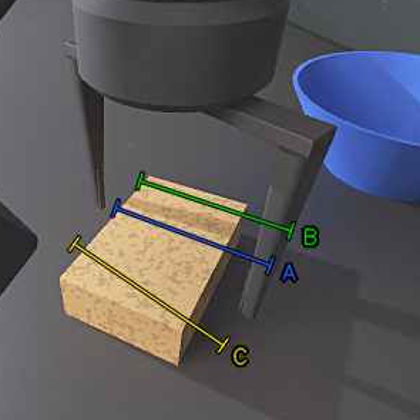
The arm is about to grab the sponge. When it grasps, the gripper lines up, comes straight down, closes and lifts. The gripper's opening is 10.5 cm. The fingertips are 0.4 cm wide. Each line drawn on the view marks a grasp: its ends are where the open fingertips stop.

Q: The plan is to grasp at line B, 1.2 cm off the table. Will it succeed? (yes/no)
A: no
